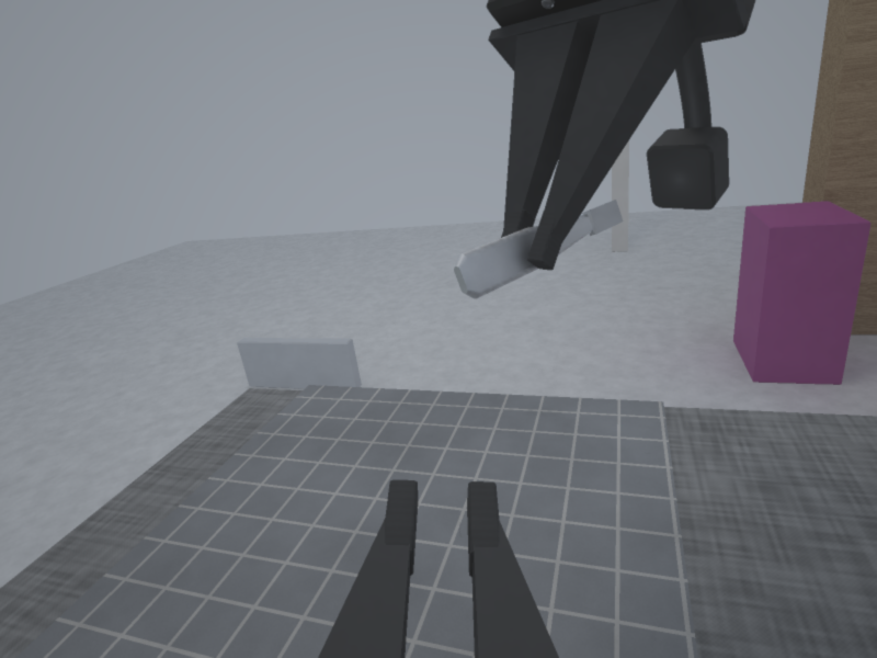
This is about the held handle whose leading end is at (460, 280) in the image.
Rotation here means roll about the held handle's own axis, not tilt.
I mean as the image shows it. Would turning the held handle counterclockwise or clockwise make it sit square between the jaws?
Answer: clockwise

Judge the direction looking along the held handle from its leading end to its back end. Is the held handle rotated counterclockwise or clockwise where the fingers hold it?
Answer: counterclockwise
